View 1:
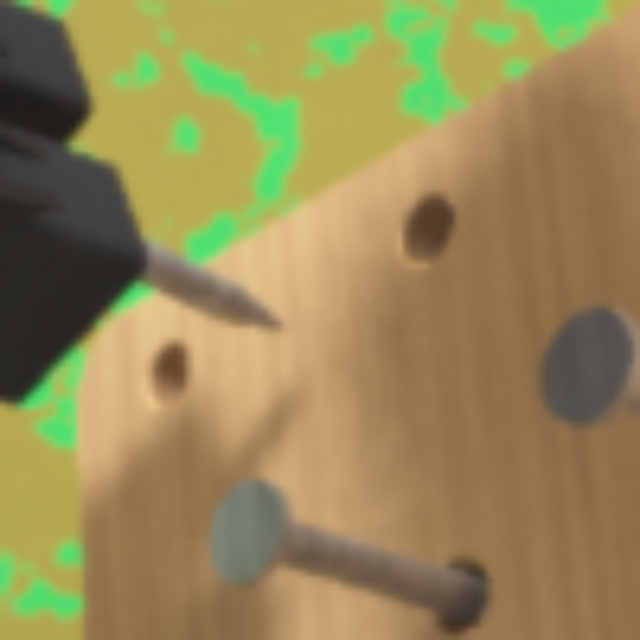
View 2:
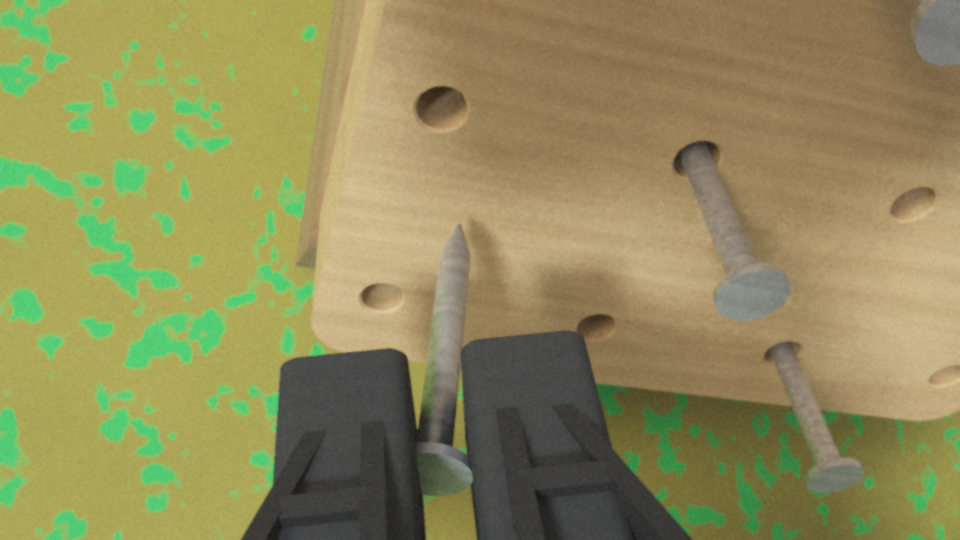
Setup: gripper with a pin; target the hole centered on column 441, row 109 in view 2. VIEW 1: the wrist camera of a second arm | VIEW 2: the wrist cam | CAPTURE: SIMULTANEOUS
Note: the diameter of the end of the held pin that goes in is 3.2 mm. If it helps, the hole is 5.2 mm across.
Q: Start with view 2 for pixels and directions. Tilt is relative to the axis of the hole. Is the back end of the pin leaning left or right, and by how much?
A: Left, 8°
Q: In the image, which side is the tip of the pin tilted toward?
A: Right
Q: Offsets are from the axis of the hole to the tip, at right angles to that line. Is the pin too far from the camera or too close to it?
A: Too far from the camera, by 12 mm.
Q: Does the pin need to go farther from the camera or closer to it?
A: Closer to the camera, by 12 mm.
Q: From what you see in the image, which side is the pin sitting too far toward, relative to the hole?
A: The right
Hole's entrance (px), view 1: [424, 229]
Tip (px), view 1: [282, 328]
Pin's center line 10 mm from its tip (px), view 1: [180, 278]
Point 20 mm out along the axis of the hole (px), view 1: [225, 147]
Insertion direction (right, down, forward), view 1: [0.79, 0.23, 0.56]
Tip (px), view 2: [459, 225]
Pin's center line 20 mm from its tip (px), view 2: [442, 372]
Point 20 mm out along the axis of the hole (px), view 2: [452, 246]
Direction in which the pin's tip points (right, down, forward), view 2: [0.06, -0.72, 0.69]
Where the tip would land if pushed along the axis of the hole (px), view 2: [457, 199]
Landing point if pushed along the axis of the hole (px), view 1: [323, 343]
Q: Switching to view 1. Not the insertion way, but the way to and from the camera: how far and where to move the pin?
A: 6 mm closer to the camera
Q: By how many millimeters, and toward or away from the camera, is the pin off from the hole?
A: 6 mm away from the camera.
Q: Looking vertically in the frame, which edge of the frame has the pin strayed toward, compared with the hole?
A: The bottom edge
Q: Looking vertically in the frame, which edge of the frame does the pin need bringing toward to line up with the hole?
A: The top edge
